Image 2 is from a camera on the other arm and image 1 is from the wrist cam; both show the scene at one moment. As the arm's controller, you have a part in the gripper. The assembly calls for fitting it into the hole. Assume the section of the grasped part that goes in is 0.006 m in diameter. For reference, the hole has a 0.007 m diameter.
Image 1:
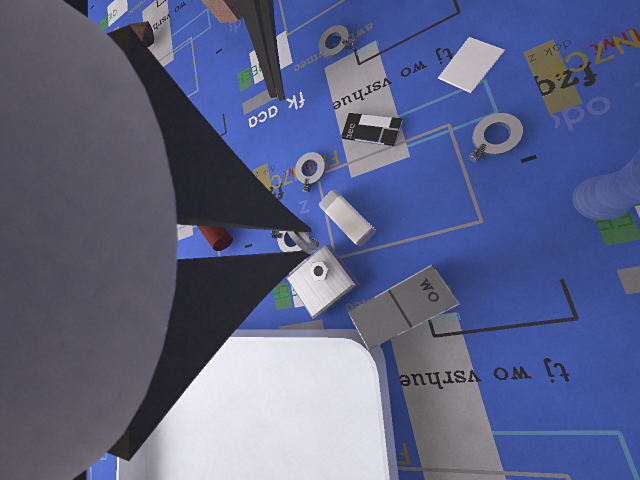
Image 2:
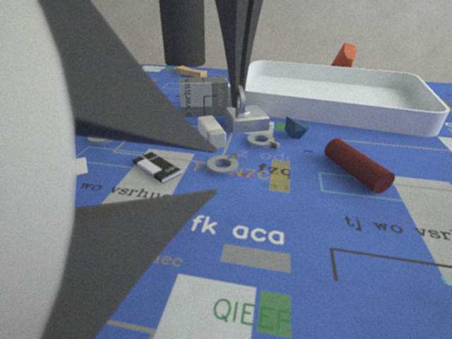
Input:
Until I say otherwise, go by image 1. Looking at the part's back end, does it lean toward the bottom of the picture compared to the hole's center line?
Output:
no
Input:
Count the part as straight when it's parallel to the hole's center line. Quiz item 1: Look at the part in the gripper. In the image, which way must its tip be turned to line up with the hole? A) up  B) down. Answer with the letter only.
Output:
A
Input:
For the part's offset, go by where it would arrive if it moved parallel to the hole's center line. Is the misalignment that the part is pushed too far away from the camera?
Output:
Yes
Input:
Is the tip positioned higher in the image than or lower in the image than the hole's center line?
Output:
higher
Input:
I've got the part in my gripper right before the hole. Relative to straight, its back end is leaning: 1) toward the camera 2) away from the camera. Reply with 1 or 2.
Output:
2
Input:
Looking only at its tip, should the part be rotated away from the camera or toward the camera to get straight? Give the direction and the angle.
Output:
Away from the camera, 8°
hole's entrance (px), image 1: (318, 271)
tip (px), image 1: (315, 245)
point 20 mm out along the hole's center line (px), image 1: (305, 271)
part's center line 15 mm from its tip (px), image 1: (303, 238)
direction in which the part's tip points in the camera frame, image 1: [0.48, 0.32, 0.82]
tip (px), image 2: (238, 116)
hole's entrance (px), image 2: (242, 111)
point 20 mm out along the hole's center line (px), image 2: (243, 90)
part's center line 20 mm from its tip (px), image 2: (239, 98)
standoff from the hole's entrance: 1 mm
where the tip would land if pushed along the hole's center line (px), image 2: (238, 117)
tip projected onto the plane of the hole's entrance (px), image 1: (316, 245)
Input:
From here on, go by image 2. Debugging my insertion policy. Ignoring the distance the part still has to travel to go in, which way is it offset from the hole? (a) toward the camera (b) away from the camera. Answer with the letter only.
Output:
a
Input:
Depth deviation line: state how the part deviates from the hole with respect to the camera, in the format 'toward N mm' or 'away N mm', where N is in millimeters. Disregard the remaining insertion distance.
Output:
toward 16 mm
